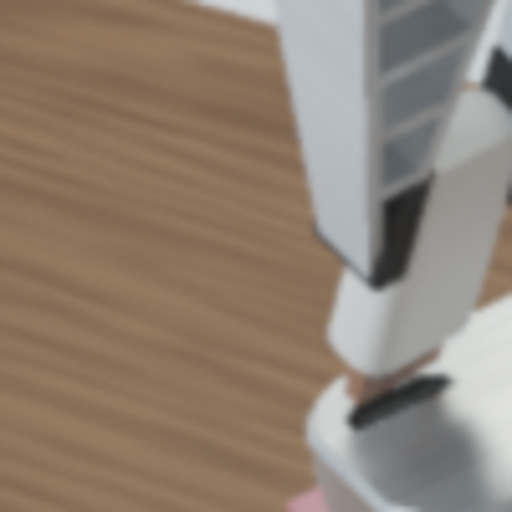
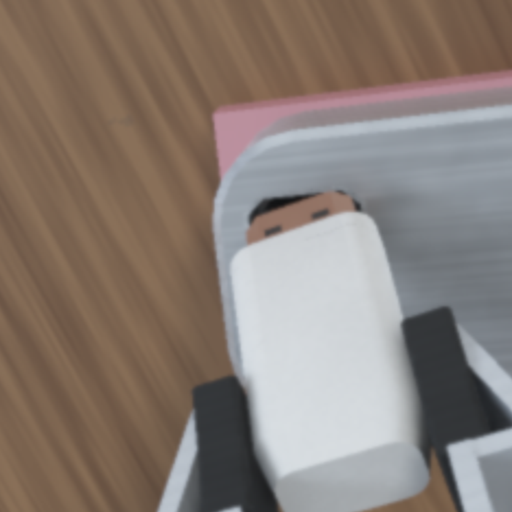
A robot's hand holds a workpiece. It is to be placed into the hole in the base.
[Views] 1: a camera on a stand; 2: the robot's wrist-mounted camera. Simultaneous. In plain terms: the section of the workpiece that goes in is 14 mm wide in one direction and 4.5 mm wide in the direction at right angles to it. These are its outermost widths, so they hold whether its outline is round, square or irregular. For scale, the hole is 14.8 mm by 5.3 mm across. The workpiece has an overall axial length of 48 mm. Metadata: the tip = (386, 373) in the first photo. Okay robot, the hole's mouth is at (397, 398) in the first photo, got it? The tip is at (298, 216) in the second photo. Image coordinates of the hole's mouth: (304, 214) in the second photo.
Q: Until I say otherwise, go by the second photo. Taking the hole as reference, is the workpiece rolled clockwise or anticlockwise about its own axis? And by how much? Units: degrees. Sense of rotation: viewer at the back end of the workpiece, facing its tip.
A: anticlockwise, 12°

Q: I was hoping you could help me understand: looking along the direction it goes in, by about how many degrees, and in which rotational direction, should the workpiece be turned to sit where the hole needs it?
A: 12° clockwise

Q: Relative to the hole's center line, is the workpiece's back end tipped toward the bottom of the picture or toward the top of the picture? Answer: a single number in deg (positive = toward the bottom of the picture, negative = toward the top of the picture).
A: 21

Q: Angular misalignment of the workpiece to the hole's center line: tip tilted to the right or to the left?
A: left

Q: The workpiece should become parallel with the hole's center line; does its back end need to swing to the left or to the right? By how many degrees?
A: left, 14°

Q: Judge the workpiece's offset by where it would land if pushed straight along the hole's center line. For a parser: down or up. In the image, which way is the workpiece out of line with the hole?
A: up

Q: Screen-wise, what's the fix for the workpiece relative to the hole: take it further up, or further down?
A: Take it further down on the screen.
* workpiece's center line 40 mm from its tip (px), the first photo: (444, 171)
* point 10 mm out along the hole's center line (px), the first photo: (382, 336)
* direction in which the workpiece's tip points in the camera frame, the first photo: [-0.32, 0.69, 0.65]
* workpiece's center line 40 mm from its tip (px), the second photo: (341, 432)
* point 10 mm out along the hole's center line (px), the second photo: (295, 232)
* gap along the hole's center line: 4 mm
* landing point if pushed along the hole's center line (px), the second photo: (301, 209)
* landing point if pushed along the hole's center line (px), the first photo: (392, 397)

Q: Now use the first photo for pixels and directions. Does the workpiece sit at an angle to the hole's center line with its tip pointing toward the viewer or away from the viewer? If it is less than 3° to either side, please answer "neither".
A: away

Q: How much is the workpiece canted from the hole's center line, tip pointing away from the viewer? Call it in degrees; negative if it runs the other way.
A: 19
